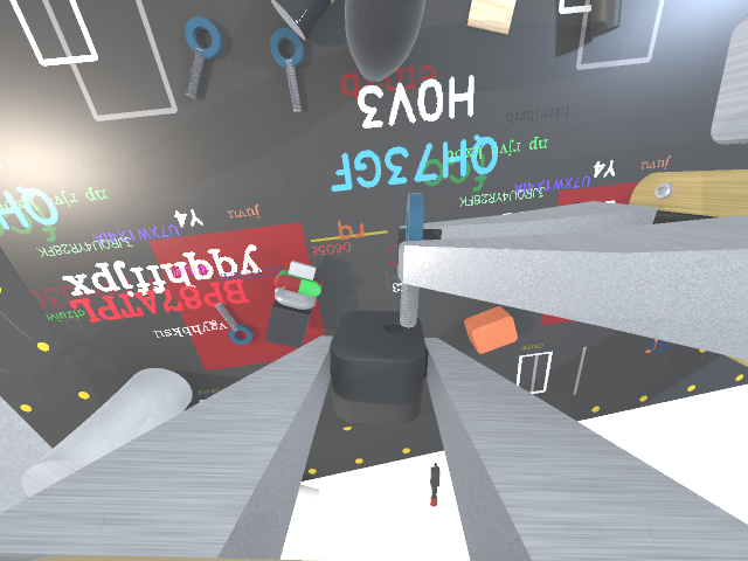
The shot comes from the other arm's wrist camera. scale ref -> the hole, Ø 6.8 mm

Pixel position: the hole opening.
x=394, y=327

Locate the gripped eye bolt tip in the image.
x=408, y=322

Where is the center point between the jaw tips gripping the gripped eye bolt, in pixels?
x=397, y=249

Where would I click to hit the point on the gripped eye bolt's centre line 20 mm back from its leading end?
x=411, y=271

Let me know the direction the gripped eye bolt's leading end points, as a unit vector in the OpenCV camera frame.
[0.00, 0.87, 0.49]

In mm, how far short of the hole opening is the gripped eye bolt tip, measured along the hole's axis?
1.7 mm

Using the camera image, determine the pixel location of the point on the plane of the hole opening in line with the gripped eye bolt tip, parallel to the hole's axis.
x=407, y=327

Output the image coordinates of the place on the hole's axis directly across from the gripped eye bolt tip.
x=394, y=322

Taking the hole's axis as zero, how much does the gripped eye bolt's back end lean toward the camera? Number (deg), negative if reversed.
9

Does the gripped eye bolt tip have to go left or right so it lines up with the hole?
Left

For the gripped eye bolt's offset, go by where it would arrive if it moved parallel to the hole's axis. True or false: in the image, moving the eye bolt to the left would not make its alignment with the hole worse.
True
